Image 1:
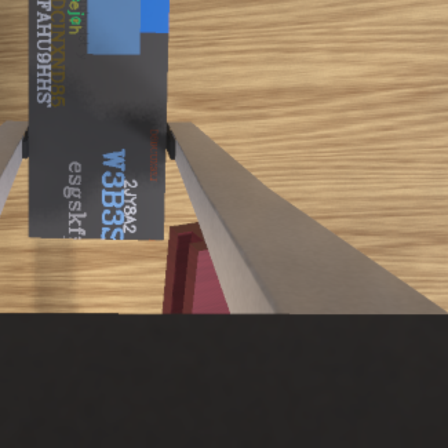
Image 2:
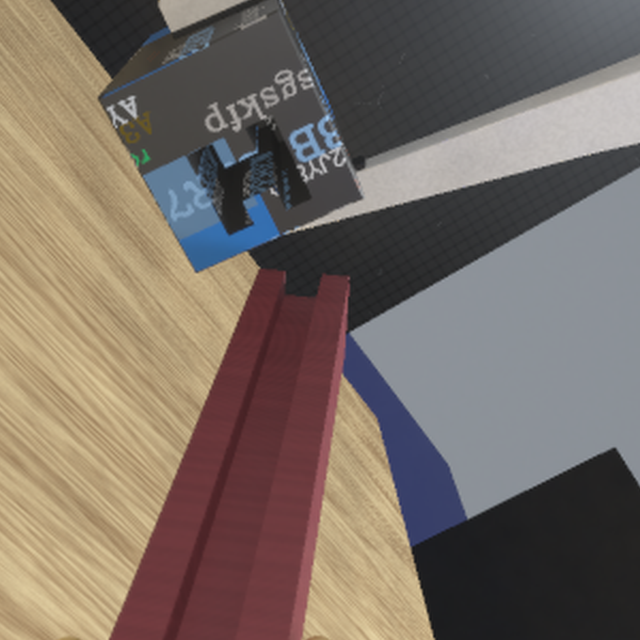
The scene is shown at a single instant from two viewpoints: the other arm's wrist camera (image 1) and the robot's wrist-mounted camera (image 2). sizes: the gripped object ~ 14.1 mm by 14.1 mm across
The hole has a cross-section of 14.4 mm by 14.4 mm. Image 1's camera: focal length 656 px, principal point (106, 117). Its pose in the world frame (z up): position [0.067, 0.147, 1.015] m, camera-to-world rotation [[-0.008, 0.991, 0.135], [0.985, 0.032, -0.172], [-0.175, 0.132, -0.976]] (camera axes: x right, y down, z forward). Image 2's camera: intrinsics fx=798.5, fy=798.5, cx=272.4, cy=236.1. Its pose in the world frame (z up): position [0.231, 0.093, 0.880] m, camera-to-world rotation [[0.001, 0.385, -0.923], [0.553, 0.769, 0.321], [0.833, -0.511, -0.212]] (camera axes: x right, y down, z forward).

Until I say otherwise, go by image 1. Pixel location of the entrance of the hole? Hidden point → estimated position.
(117, 223)

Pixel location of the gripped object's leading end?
(207, 234)

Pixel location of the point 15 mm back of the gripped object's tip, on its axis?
(201, 286)

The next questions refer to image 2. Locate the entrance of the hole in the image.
(249, 177)

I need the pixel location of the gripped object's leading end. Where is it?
(302, 312)

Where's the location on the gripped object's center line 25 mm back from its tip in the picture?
(277, 405)

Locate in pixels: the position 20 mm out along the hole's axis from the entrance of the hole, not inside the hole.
(248, 224)

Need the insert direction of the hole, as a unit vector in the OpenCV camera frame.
[-0.02, -0.37, 0.93]

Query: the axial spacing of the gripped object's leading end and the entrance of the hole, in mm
3

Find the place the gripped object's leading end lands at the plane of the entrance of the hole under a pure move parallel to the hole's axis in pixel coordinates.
(301, 304)

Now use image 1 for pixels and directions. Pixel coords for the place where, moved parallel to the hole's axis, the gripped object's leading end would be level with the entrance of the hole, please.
(207, 222)

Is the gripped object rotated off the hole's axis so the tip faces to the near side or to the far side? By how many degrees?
10° to the near side

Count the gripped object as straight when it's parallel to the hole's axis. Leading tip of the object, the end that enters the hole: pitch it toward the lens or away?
Away

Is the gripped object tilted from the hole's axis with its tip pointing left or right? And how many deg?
3° right

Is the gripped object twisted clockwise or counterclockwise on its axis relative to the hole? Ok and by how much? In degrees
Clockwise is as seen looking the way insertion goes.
26° clockwise

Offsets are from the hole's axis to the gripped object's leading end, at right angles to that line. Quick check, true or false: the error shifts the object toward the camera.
False

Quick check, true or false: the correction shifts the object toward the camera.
True
